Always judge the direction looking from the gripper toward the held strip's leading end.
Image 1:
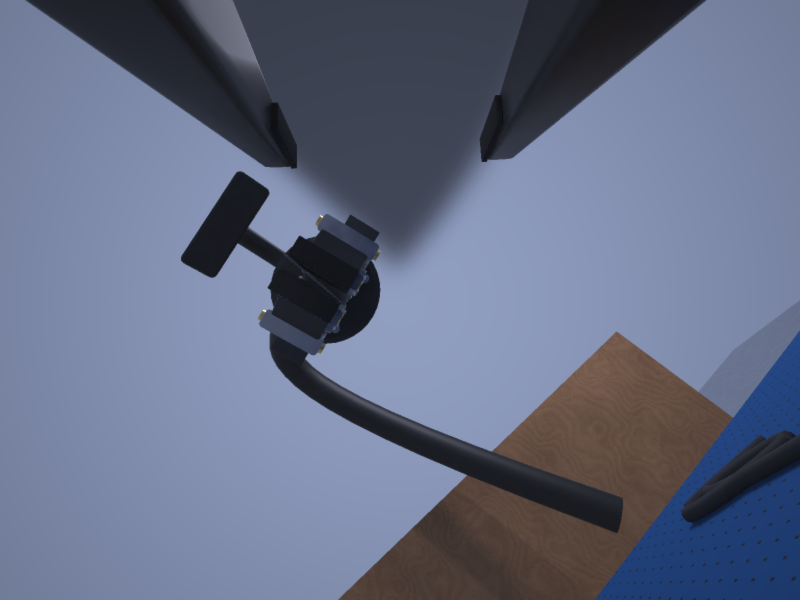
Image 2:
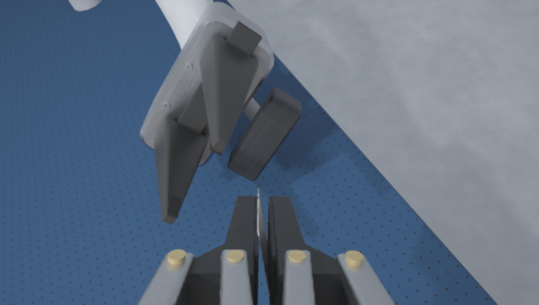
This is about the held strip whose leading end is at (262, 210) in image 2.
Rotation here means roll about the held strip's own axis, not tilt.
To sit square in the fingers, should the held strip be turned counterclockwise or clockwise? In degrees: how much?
Clockwise, 10.1°
